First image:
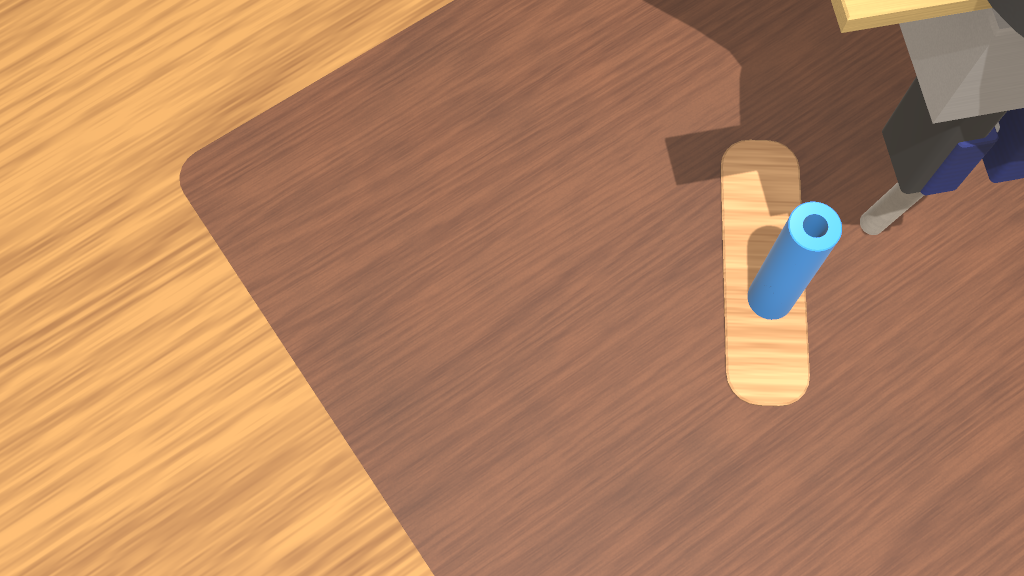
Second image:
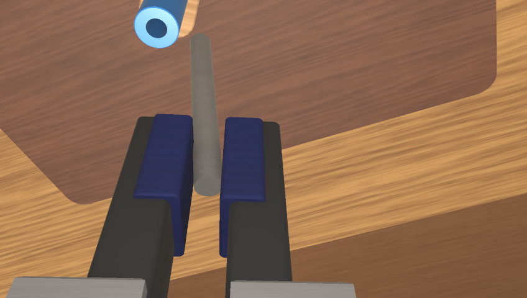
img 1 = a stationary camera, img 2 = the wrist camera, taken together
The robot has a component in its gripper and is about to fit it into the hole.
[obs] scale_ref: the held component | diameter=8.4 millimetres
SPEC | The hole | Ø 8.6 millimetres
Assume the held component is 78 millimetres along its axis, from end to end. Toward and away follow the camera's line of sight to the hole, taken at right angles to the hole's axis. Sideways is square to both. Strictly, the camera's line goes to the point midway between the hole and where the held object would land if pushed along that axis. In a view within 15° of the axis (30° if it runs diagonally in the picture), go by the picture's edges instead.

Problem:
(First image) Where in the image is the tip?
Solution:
[871, 223]
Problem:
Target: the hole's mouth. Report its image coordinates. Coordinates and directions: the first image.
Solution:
[815, 225]
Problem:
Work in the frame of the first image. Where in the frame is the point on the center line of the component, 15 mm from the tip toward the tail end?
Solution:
[890, 206]
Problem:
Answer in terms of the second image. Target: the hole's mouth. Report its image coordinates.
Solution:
[156, 28]
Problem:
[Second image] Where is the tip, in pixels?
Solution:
[200, 42]
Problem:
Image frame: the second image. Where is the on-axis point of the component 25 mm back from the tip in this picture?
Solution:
[202, 77]
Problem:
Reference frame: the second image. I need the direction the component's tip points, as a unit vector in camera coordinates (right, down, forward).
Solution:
[-0.13, -0.69, 0.71]
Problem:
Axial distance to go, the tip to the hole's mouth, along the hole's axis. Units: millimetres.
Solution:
3.0 mm
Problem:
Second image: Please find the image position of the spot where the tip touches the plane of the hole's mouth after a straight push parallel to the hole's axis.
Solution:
[200, 39]
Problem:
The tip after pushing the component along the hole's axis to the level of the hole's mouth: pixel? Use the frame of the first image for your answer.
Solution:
[869, 226]
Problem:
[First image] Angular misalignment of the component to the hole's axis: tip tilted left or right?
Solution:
Left
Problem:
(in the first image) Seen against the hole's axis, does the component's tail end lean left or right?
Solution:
Right
